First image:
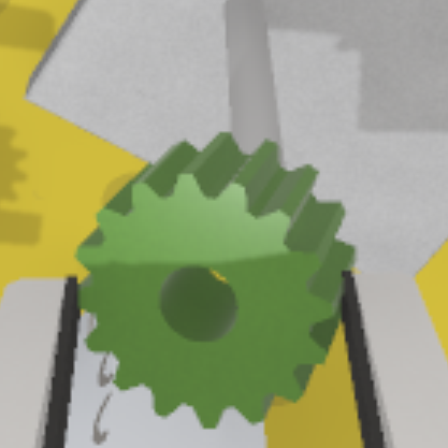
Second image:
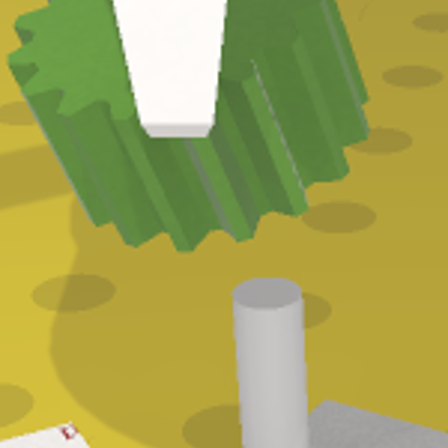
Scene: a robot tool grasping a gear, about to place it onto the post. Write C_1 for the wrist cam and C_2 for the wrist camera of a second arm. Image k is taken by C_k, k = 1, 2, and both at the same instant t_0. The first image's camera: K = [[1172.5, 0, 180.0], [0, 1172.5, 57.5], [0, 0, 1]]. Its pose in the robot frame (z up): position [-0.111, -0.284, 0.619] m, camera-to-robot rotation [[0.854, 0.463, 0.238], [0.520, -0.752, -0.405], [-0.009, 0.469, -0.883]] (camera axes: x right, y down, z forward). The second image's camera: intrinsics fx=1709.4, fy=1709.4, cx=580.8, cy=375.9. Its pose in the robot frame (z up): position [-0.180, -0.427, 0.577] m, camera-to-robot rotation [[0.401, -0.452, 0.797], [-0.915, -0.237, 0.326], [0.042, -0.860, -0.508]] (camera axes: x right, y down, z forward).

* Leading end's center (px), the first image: (234, 249)
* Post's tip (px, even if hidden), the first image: (260, 184)
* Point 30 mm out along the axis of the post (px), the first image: (276, 358)
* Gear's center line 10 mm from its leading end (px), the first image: (209, 287)
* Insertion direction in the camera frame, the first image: [0.01, -0.47, 0.88]
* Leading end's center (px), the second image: (223, 142)
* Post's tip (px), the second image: (267, 293)
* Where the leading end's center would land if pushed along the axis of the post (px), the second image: (234, 312)
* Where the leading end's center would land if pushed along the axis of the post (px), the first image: (230, 164)

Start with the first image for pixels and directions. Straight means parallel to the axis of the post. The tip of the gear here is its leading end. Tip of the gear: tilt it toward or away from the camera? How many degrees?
Toward, 16°

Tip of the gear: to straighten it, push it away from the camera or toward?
Toward

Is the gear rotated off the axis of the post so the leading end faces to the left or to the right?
Right

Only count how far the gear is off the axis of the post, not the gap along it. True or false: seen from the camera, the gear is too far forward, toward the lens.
True

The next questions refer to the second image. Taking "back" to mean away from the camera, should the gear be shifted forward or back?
back

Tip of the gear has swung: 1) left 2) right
2

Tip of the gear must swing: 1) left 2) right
1
